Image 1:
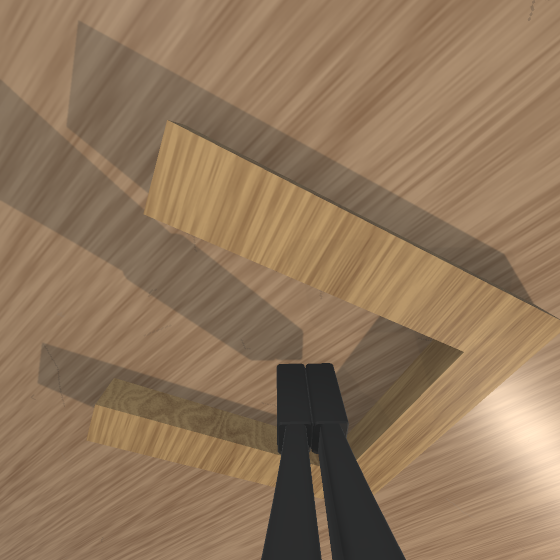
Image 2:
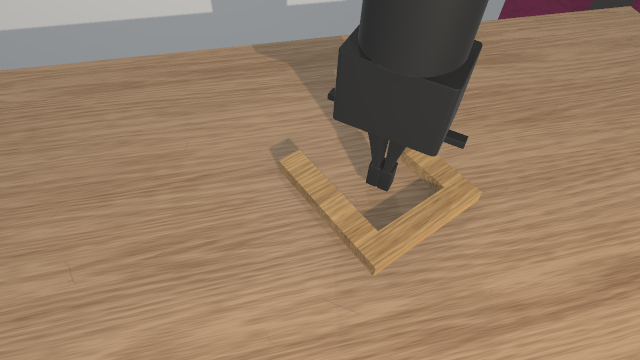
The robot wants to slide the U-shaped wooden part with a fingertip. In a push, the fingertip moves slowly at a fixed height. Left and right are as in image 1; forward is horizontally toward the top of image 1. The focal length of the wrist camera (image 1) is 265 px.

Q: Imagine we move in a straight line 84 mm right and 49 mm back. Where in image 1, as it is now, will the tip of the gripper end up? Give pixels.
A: (479, 452)

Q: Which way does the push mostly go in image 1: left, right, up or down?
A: right

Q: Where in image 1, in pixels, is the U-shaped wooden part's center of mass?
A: (326, 385)

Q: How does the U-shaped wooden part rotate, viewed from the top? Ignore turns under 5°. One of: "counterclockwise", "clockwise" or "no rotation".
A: no rotation
